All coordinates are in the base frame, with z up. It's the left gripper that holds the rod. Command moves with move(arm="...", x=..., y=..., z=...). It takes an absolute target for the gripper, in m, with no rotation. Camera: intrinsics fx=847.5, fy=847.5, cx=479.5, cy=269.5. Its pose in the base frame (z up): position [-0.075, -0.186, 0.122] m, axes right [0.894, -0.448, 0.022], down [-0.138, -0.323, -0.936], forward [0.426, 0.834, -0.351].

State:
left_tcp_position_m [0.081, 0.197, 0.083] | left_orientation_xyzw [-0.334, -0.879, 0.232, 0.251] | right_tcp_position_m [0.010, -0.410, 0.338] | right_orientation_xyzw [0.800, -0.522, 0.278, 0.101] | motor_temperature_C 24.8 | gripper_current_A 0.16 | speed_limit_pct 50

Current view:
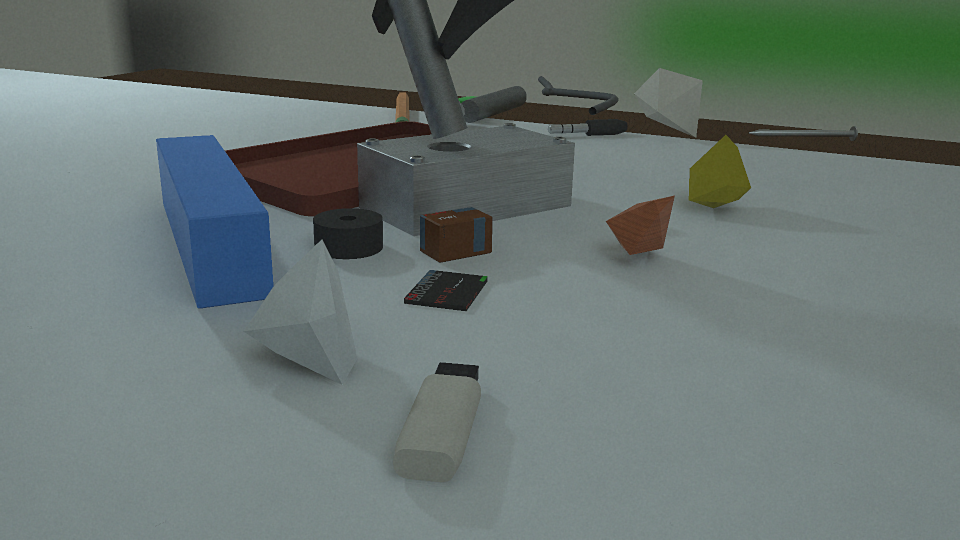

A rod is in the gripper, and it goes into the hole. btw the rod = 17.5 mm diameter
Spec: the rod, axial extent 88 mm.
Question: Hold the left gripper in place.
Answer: move(arm="left", x=0.081, y=0.197, z=0.083)
